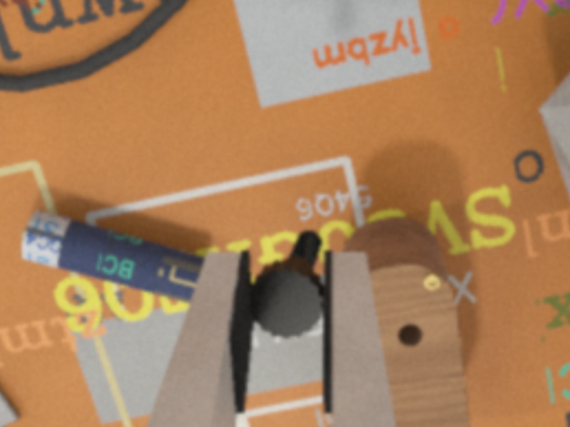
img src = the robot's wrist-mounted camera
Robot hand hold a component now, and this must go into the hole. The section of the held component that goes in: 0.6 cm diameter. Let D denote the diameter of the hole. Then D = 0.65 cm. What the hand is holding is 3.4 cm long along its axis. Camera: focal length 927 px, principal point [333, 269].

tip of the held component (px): [309, 241]
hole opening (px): [410, 335]
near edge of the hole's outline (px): [409, 323]
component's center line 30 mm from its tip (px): [288, 295]
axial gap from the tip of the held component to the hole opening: 24 mm
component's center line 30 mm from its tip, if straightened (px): [305, 295]
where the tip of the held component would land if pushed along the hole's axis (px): [311, 208]
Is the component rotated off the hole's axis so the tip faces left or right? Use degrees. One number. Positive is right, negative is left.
6
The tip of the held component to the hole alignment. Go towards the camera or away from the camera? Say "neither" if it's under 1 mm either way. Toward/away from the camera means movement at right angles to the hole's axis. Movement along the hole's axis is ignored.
away
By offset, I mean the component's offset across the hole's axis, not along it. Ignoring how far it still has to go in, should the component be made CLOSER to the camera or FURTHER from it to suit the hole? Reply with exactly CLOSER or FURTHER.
FURTHER
